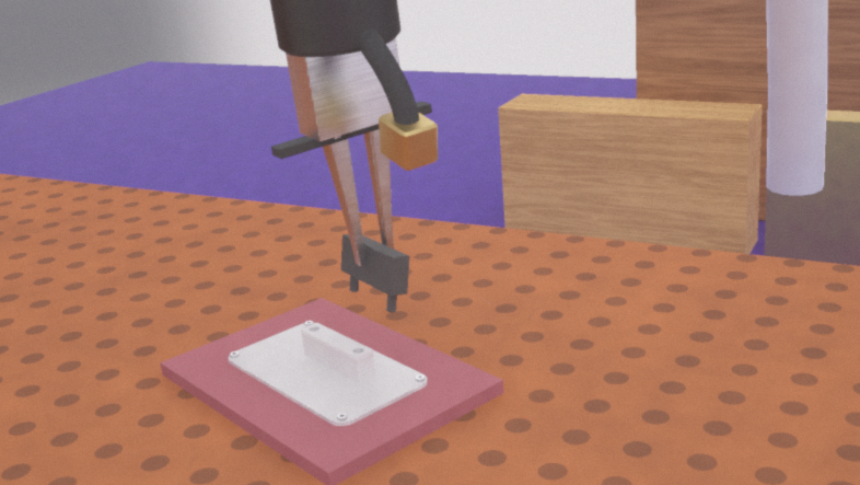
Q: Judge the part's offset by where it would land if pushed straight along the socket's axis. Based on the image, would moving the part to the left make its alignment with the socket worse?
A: No
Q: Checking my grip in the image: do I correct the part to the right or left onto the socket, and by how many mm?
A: Left, 25 mm
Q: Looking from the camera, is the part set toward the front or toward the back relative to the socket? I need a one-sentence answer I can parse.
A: It is set toward the back.
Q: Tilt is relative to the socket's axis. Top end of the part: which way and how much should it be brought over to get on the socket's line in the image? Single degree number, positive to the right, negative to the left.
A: -9°
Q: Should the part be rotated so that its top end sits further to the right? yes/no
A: no
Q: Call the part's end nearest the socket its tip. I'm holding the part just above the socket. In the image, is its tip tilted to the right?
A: No
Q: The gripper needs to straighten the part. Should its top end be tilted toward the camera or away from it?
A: toward
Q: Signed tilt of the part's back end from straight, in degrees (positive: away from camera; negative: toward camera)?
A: +7°
